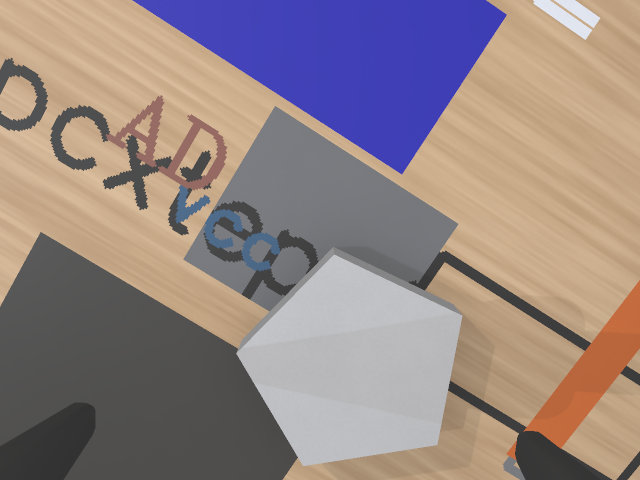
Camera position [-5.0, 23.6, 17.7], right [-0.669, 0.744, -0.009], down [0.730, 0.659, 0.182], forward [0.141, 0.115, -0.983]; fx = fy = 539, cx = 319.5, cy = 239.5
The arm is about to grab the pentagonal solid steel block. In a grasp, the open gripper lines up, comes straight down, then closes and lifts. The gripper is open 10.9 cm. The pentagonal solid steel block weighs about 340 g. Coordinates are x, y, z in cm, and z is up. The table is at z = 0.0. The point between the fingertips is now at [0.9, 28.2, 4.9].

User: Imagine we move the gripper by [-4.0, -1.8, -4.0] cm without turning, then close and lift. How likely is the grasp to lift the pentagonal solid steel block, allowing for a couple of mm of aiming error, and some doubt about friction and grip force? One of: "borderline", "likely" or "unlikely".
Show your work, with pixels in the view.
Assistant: Open fingertips: [179, 234] and [523, 256]
Their height above the table: 0.9 cm
Way in: clear.
The fingers overlap it by 0.3 cm from their tips.
They meet a corner or a slope.
That's too steep for friction to hold.
Answer: unlikely
